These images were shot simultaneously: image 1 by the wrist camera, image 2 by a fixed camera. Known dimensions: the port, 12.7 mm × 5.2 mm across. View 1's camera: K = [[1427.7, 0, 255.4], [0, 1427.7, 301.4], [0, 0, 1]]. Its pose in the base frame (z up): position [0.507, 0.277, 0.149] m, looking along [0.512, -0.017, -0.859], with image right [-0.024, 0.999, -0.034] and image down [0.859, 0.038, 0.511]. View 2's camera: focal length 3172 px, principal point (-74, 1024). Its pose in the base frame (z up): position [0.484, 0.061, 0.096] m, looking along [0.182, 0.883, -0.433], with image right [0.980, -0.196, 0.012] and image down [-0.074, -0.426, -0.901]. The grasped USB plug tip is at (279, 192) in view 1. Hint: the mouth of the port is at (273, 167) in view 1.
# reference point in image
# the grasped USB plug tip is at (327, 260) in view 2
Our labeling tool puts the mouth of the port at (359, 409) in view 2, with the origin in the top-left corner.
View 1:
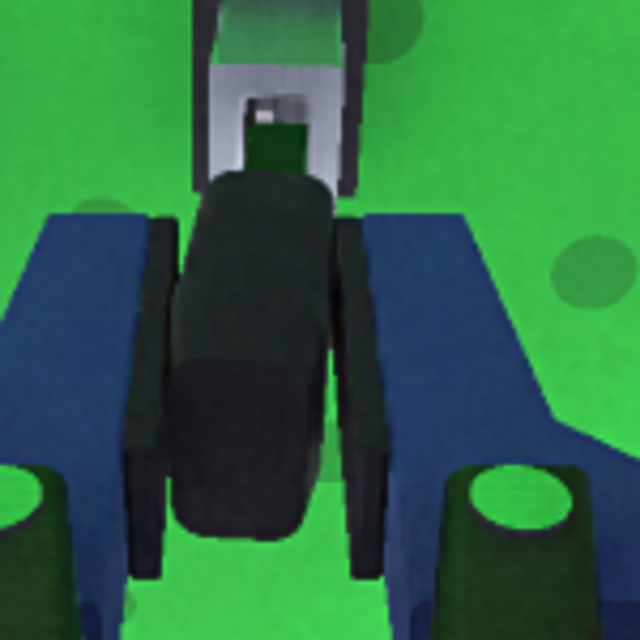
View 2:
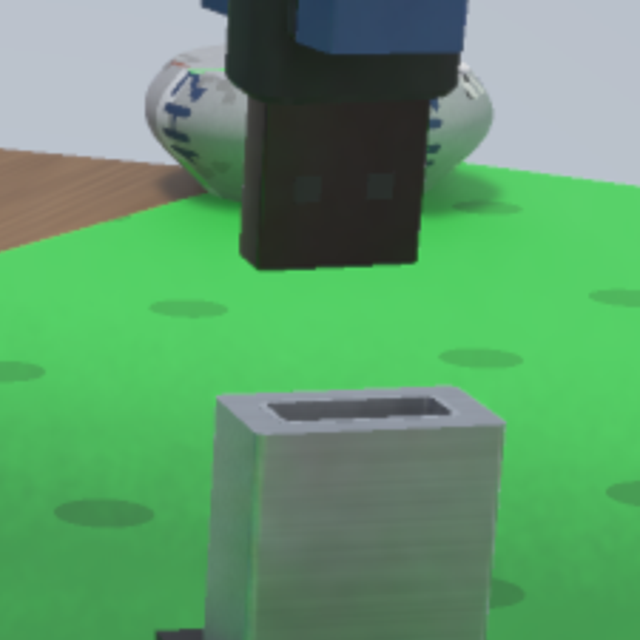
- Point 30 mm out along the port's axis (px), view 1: (263, 357)
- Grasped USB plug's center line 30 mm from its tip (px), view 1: (245, 406)
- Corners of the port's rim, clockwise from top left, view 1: (244, 97), (307, 99), (300, 234), (241, 231)
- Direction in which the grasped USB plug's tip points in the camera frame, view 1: [0.08, -0.50, 0.86]
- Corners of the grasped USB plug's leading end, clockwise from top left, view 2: (237, 256), (397, 248), (418, 265), (256, 273)
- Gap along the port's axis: 10.6 mm
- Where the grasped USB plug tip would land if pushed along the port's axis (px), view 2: (317, 408)
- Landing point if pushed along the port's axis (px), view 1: (282, 136)

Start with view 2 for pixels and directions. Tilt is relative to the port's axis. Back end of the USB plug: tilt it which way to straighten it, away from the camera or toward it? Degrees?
Away from the camera, 3°

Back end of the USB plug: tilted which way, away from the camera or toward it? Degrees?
Toward the camera, 3°

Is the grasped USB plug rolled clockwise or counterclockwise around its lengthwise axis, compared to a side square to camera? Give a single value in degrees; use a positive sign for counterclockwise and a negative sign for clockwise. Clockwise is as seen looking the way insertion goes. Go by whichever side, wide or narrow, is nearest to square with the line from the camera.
20

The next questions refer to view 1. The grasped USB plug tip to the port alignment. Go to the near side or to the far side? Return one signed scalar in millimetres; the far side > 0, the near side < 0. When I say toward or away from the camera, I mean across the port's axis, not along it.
2.9

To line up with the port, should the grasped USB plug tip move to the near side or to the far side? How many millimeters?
Far side, 2.9 mm
